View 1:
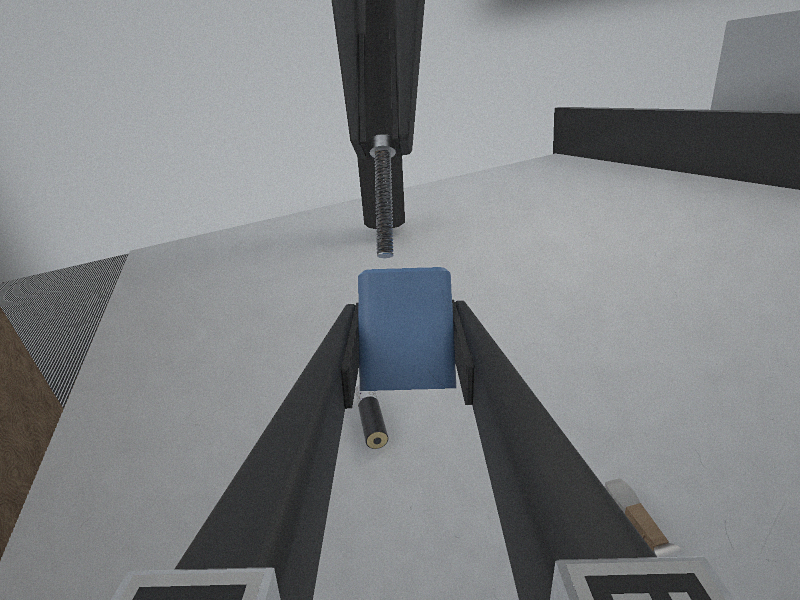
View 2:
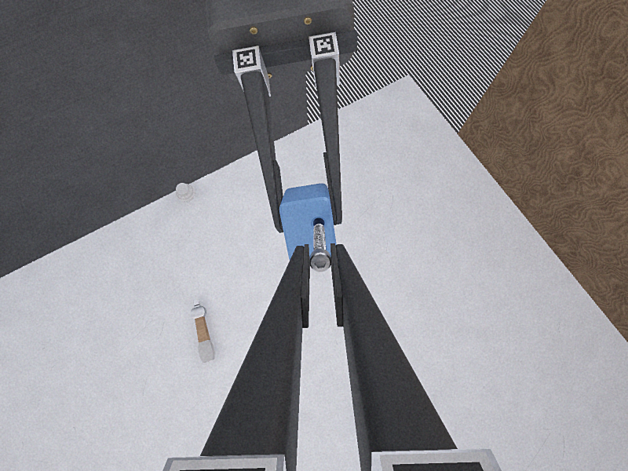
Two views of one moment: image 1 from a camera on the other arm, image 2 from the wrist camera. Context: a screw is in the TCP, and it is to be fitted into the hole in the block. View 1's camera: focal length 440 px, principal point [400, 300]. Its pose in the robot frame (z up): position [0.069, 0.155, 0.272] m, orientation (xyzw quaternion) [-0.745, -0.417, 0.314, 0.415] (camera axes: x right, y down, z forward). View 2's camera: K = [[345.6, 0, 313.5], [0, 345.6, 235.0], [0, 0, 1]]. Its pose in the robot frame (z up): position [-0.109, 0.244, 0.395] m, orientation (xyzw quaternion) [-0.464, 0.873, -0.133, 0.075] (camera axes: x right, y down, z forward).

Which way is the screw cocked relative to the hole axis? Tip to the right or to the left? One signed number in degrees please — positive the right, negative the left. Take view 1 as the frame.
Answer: 0.0
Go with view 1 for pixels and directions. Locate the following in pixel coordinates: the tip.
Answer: [385, 256]
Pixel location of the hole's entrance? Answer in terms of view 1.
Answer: [385, 278]
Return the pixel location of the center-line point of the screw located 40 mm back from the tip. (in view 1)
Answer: [382, 148]
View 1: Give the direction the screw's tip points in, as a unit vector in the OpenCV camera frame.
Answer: [0.03, 0.98, -0.19]
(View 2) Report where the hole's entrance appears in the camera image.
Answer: [318, 223]
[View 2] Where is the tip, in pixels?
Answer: [319, 228]
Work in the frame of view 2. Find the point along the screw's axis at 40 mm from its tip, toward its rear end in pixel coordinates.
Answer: [320, 260]
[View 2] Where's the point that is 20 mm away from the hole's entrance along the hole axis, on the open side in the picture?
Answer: [319, 236]
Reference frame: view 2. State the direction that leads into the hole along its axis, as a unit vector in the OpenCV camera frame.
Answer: [0.00, -0.36, 0.93]
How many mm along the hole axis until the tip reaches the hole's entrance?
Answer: 8.0 mm
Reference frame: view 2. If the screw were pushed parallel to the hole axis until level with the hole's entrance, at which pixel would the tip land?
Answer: [318, 223]
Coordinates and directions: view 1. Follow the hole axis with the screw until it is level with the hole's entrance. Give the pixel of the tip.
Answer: [385, 278]
